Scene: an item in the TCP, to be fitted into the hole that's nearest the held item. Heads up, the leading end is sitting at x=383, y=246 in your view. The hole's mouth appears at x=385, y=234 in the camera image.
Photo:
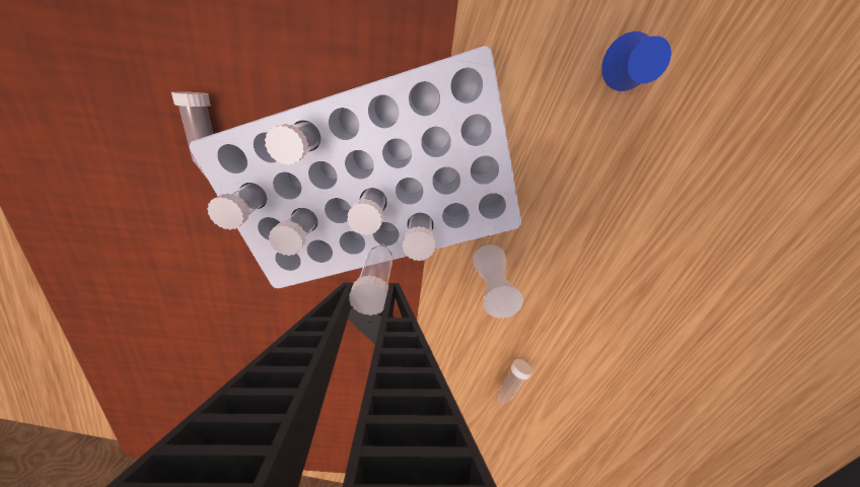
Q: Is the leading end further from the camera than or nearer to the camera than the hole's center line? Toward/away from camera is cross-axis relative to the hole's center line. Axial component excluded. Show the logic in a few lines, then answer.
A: Leading end at x=383, y=246, hole at x=385, y=234
Gap along the axis ≈ 10.8 mm
Pushed straight in, it lands at x=385, y=237
Its miss has a component of 2.7 px further from the camera
Scale that way ≈ 1.77 px/mm
Offset = 2.7 / 1.77 = 1.5 mm
Answer: further
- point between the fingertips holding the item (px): x=371, y=289
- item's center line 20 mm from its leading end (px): x=377, y=268
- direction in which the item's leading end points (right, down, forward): [0.00, -0.46, 0.89]
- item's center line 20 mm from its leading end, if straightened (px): x=376, y=268
